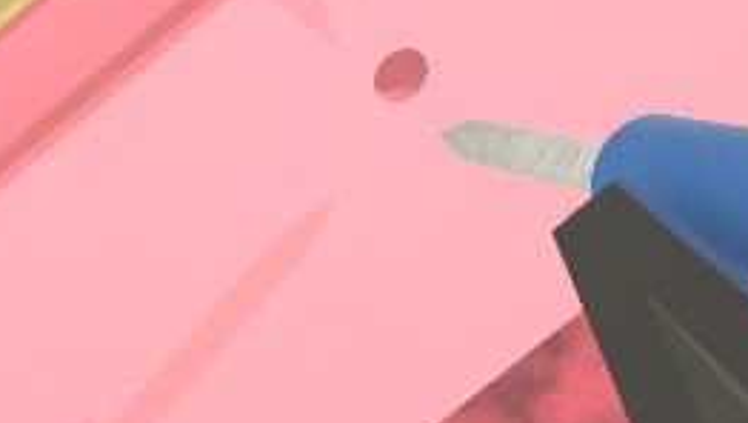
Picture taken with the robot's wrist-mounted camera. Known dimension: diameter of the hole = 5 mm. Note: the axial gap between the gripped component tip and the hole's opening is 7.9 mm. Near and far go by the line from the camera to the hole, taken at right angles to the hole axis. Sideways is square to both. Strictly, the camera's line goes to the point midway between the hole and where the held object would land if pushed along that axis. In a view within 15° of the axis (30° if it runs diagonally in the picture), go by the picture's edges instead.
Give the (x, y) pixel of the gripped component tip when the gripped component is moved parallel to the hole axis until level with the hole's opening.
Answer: x=396, y=95
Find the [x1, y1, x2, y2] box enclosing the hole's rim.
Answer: [373, 48, 427, 102]
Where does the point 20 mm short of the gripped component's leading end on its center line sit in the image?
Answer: x=569, y=162
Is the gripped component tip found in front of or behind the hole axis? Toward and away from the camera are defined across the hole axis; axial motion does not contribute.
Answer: behind
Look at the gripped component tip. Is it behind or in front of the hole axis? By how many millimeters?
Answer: 1.0 mm behind
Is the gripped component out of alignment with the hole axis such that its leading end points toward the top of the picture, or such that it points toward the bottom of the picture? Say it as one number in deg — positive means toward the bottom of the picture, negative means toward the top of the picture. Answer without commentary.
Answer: 12
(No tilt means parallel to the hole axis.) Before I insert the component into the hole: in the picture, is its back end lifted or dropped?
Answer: Lifted
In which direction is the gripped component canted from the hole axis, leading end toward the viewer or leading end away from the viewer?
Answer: away
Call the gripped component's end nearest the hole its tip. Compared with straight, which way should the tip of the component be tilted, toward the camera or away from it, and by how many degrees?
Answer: Toward the camera, 17°
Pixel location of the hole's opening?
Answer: x=401, y=75
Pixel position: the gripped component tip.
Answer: x=442, y=134
